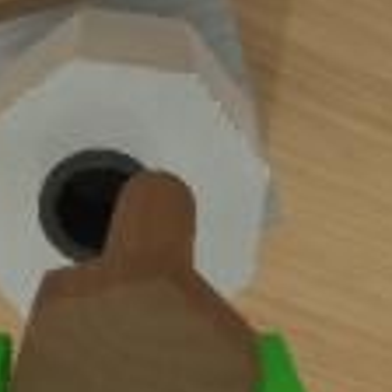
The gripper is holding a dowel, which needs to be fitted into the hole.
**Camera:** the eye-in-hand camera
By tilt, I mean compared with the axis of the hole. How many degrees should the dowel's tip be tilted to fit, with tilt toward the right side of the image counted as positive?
-3°

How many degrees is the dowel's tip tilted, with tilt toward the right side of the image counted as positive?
3°

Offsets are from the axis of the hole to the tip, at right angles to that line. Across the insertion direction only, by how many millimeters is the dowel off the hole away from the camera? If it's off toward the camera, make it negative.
-11 mm

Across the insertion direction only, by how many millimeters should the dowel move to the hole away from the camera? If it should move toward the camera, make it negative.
+11 mm

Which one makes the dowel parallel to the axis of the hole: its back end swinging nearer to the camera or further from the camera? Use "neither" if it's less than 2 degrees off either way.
further

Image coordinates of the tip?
[156, 207]

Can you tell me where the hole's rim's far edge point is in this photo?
[98, 251]

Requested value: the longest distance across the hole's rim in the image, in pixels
90 px

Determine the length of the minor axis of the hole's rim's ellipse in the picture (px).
83 px

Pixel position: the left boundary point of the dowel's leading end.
[117, 205]

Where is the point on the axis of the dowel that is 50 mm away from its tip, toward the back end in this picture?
[139, 323]

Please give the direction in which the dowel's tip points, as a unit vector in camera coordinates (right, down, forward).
[0.07, -0.20, 0.98]

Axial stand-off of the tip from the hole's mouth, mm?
27 mm

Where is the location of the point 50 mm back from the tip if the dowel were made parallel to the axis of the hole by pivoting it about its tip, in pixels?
[161, 351]

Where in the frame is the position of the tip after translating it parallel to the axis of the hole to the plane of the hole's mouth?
[154, 157]
